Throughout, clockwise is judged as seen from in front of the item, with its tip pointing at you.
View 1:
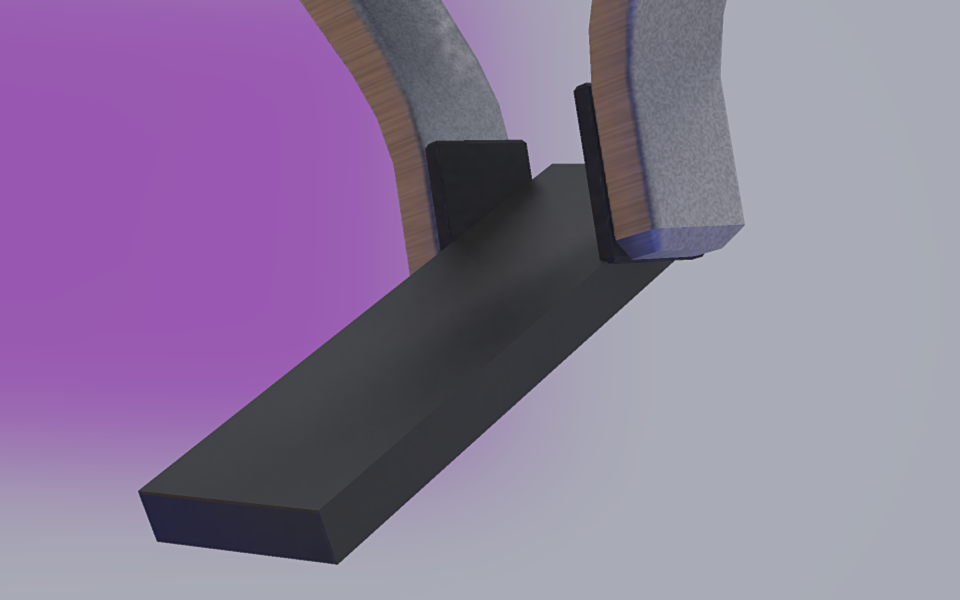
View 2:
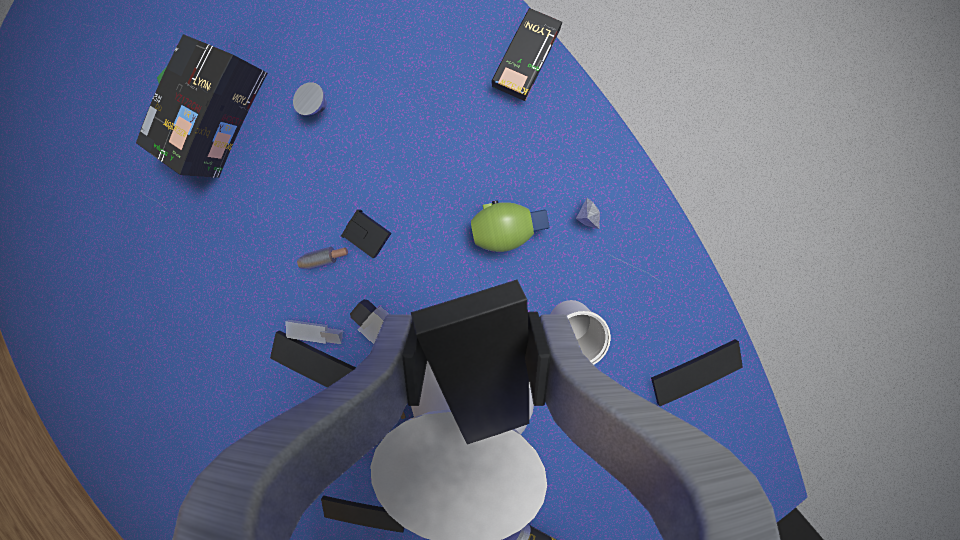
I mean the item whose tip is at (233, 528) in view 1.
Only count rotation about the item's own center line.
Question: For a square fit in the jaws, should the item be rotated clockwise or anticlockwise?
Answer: Anticlockwise
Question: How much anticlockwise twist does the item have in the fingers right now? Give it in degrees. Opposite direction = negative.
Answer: -16.9
